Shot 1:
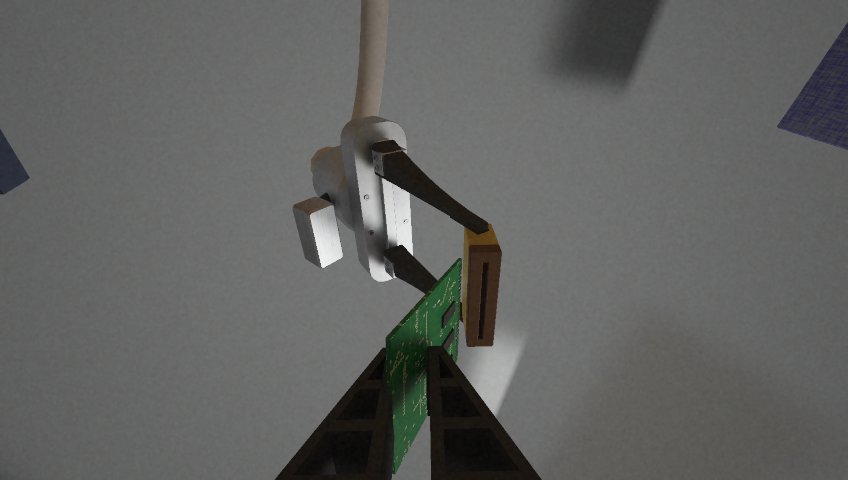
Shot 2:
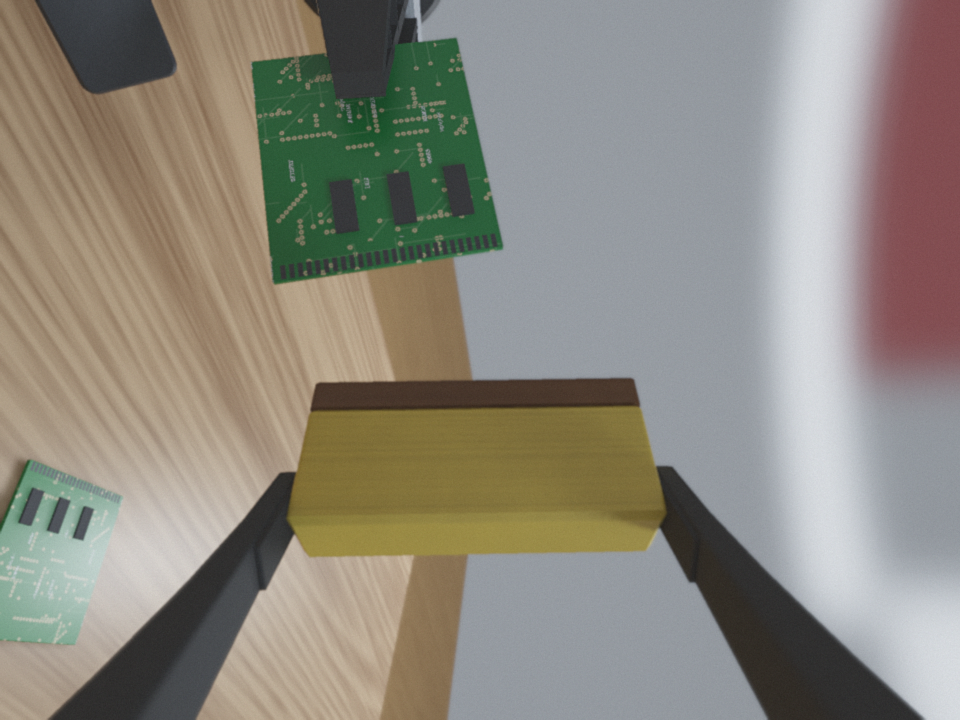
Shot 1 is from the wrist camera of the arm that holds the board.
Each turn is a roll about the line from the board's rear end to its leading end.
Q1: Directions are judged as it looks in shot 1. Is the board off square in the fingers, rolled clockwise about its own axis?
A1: yes
